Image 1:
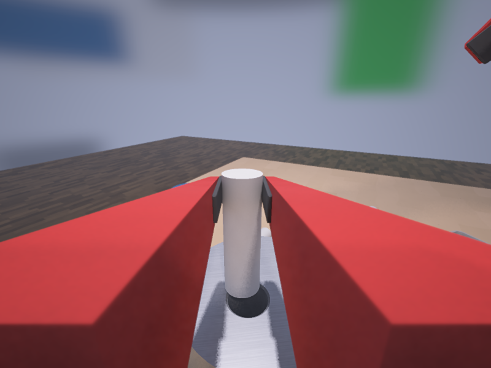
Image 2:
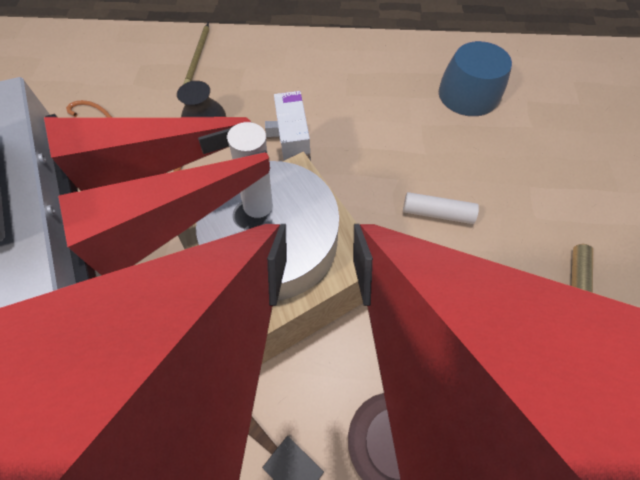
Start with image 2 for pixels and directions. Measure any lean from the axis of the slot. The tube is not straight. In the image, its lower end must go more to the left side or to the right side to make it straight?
right
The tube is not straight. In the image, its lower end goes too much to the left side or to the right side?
left
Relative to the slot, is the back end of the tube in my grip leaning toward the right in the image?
Yes
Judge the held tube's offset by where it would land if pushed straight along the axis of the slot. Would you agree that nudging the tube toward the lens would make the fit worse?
No
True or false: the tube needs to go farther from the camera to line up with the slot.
False
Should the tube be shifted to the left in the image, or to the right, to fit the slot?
It should be shifted to the left.
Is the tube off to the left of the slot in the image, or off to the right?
It's off to the right.
